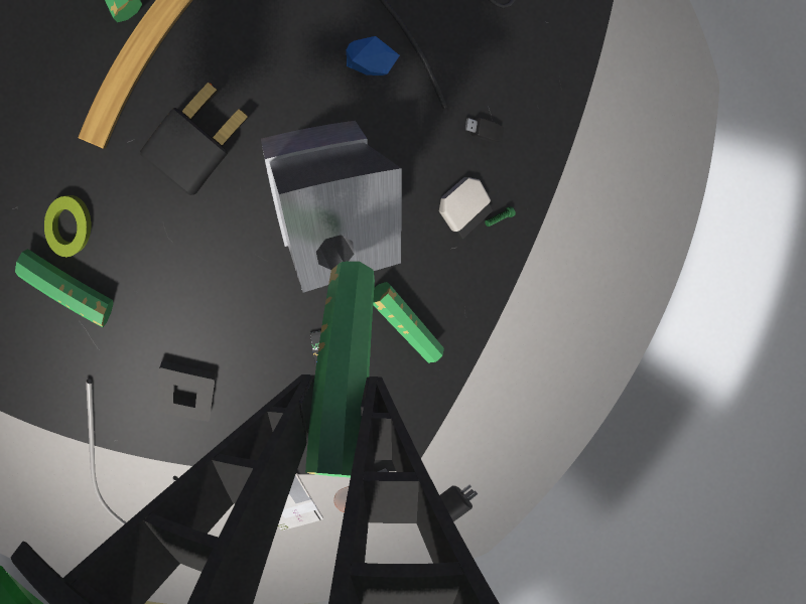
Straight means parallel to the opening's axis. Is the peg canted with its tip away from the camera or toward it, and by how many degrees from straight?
Tip toward the camera, 4°
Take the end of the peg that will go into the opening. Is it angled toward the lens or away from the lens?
Toward the lens
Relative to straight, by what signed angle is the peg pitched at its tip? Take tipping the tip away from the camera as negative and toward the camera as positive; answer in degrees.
+4°
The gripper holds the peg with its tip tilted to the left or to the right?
The tip is tilted to the right.
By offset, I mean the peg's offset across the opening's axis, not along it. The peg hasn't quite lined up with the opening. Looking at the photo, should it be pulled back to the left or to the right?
It should be pulled back to the left.
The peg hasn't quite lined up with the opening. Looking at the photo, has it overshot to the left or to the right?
It has overshot to the right.
